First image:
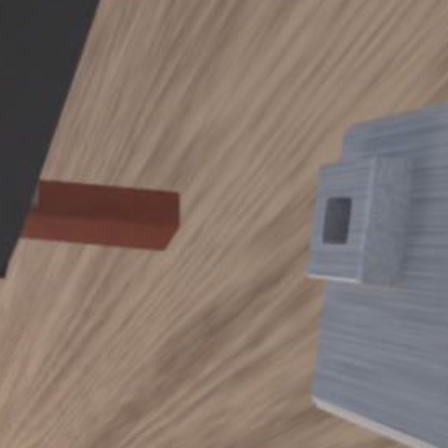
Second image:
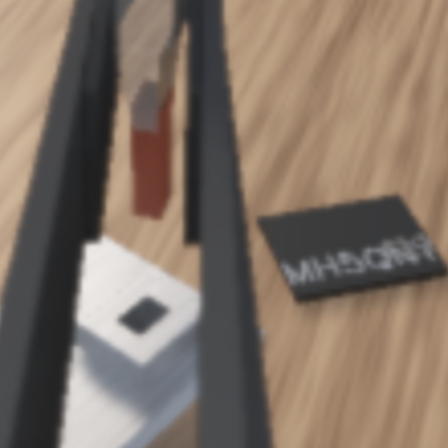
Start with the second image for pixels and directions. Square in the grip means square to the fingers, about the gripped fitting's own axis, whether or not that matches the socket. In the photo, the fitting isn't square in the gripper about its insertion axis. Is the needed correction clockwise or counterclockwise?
Counterclockwise
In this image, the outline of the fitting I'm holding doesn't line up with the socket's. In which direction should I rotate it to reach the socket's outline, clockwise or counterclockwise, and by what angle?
Clockwise, 25°.
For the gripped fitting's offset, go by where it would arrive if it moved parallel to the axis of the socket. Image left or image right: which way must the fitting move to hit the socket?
Image left
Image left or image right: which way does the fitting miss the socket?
Image right
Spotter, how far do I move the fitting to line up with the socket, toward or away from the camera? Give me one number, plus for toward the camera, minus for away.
+4 mm
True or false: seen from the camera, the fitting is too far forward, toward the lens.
False
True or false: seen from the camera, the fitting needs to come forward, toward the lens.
True
